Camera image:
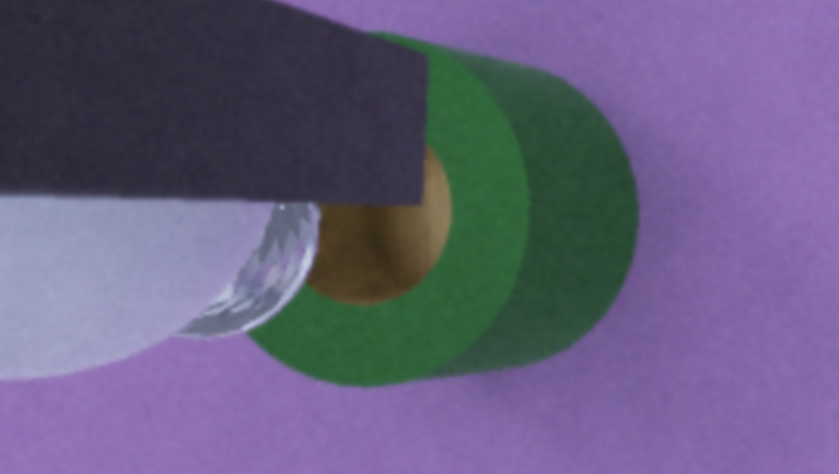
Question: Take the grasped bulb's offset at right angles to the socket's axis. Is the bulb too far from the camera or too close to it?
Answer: Too close to the camera, by 4.6 mm.

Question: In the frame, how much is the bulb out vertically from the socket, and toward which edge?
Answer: 2.1 mm, toward the bottom edge

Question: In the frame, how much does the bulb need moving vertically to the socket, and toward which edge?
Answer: 2.1 mm, toward the top edge

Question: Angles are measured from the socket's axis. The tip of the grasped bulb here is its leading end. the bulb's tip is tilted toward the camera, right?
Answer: no

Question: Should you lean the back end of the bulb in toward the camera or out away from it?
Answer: away

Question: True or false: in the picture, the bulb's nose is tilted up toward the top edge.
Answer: False

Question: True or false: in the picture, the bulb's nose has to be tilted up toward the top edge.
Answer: True
